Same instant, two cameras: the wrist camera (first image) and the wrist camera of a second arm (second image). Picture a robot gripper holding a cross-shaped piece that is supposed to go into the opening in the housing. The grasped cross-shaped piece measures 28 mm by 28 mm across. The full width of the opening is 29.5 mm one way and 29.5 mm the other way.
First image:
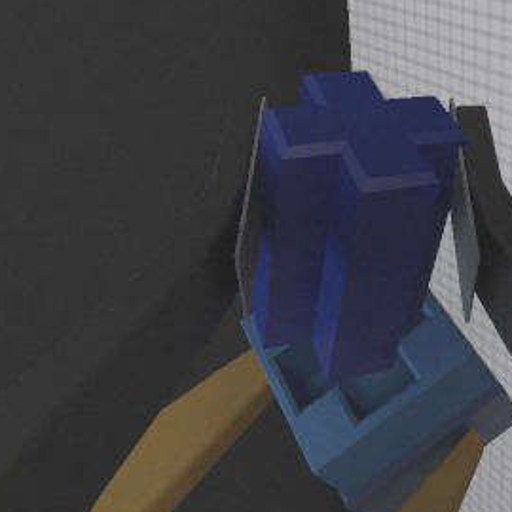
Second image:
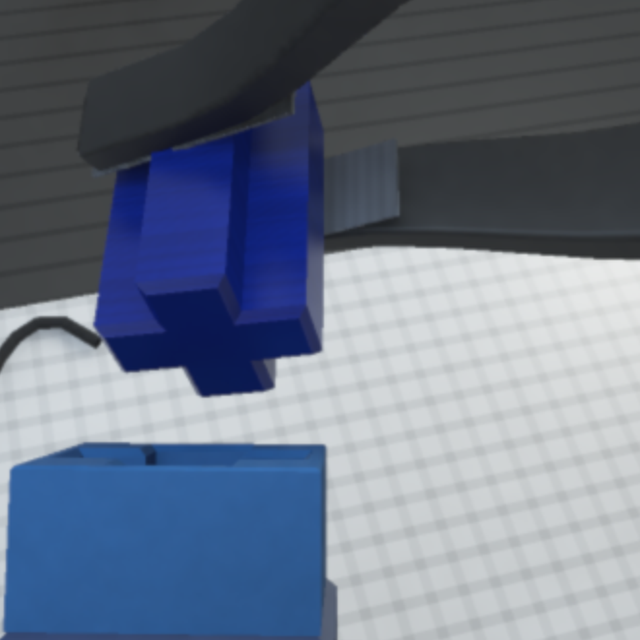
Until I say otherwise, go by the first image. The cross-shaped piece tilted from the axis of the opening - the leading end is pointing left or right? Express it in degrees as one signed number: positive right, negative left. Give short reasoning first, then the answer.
Leading end at (333, 313)
30 mm back along its center line: (355, 182)
If it were straight, that would be at (260, 230)
The difference has a component of 83.7 px right
At about 6.3 px/mm, that's 83.7 / 6.3 = 13.3 mm
Its rear end leans asin(13.3 / 30) = 26° that way, so its leading end points left
Answer: -26

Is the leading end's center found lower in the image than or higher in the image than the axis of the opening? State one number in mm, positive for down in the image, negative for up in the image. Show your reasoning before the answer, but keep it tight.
Leading end at (333, 313), opening at (347, 335)
Gap along the axis ≈ 13.5 mm
Pushed straight in, it lands at (358, 341)
Its miss has a component of 7.8 px down in the image
Scale that way ≈ 5.05 px/mm
Offset = 7.8 / 5.05 = 1.5 mm
Answer: 1.5

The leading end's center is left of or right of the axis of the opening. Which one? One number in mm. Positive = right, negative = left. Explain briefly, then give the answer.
Leading end at (333, 313), opening at (347, 335)
Gap along the axis ≈ 13.5 mm
Pushed straight in, it lands at (358, 341)
Its miss has a component of 11.1 px right
Scale that way ≈ 4.98 px/mm
Offset = 11.1 / 4.98 = 2.2 mm
Answer: 2.2

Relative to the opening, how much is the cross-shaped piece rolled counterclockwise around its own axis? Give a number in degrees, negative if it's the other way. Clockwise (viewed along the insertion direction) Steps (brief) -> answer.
Across its leading end, its midline runs from (262, 325) to (400, 300)
Matched to the opening, that would run from (266, 335) to (395, 292)
So it's rolled about 9° clockwise
Answer: -9

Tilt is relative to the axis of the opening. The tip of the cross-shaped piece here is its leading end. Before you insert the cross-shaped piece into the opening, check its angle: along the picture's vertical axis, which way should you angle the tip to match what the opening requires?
Up

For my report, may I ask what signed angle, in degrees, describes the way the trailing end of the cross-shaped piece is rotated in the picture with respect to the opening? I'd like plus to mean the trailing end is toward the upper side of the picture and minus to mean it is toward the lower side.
+16°

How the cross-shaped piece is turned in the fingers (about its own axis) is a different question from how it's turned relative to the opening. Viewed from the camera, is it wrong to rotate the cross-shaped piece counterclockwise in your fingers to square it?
Yes

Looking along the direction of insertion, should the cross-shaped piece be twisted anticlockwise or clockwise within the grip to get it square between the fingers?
clockwise
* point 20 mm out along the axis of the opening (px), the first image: (308, 291)
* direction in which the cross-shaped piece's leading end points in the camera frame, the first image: [-0.13, 0.82, 0.56]
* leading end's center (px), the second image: (209, 346)
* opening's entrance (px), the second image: (186, 453)
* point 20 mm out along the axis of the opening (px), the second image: (190, 295)
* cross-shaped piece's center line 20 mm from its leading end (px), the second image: (218, 225)
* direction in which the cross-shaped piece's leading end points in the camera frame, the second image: [-0.01, 0.77, -0.63]
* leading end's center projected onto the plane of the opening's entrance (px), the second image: (207, 452)
